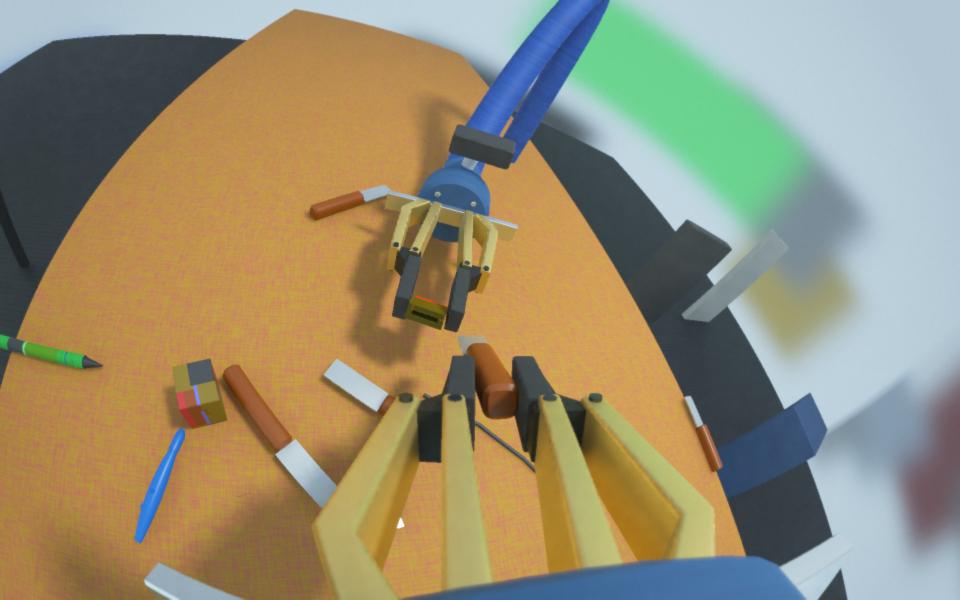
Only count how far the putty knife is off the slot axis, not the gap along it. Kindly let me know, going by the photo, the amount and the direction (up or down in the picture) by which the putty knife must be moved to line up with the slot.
Up, 12.7 mm

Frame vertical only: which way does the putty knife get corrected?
Toward the top

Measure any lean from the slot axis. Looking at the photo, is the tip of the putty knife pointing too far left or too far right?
It's pointing too far left.

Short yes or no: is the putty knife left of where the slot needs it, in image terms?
No

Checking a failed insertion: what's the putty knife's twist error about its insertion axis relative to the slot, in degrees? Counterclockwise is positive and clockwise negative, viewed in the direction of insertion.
18°

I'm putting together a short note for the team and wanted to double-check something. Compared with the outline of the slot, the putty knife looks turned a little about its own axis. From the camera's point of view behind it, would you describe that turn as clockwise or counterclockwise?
Counterclockwise

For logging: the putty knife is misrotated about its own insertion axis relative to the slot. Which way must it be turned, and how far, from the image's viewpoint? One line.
clockwise 18 degrees
